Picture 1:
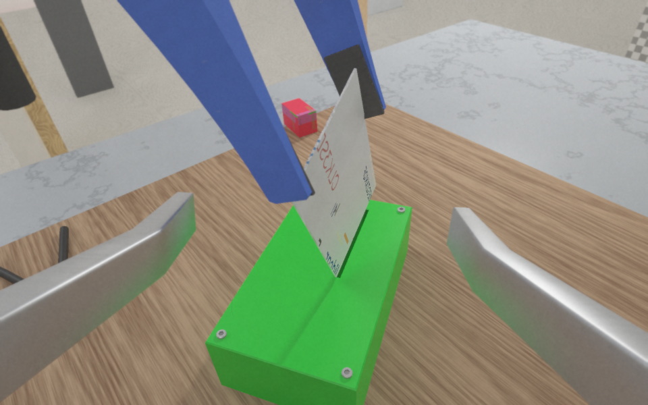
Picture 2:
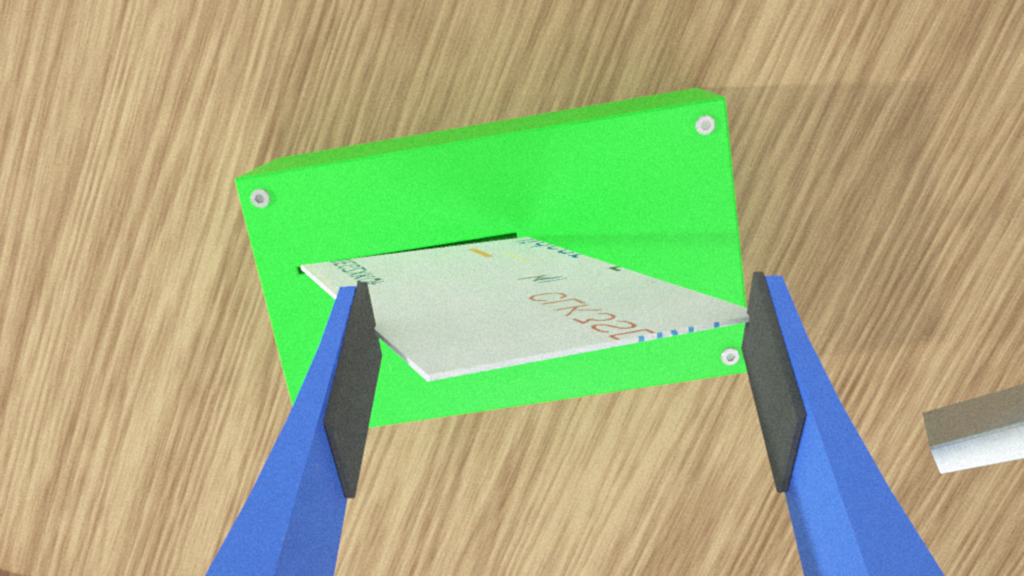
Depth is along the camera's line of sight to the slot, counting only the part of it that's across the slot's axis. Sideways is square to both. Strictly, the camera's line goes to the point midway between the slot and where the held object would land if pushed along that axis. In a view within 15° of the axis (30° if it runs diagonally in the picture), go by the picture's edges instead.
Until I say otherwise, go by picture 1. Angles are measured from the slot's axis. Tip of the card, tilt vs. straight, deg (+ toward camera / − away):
-24.6°
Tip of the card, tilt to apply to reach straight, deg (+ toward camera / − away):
24.6°
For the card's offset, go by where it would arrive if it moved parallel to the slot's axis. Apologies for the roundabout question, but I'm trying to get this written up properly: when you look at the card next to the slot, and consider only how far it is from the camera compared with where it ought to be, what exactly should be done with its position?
Move it farther from the camera
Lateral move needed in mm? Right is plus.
-1.3 mm
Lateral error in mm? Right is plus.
1.3 mm
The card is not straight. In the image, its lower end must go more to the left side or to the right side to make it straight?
left
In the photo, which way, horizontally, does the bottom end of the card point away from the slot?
Right
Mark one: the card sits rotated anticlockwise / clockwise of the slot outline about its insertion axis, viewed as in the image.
clockwise
